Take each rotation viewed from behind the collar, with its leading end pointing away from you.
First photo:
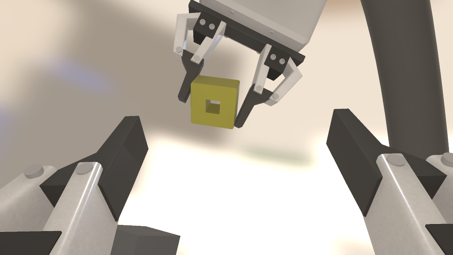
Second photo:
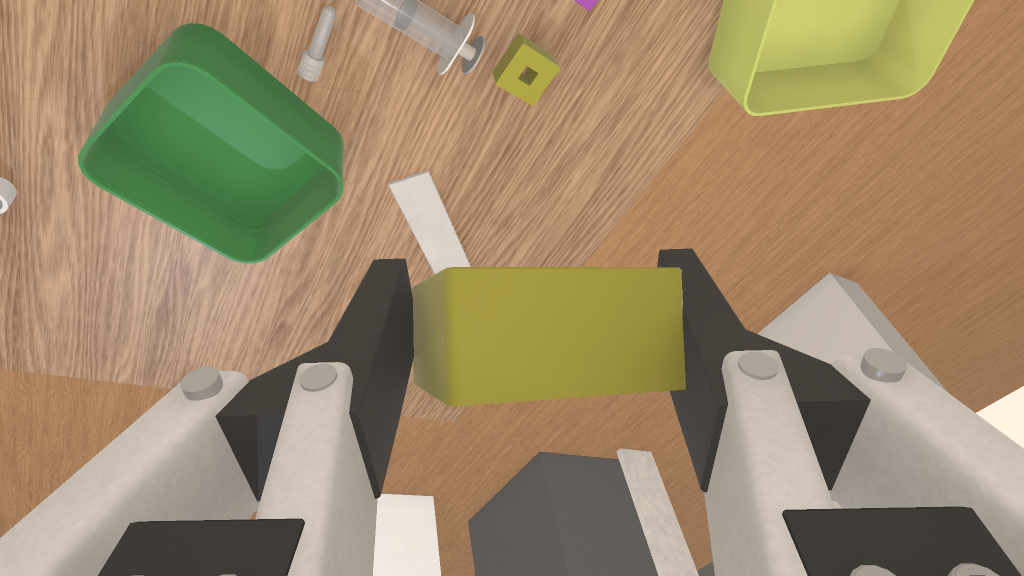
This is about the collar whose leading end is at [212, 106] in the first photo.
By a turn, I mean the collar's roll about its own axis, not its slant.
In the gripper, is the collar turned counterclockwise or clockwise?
Clockwise
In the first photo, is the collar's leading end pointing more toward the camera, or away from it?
Toward
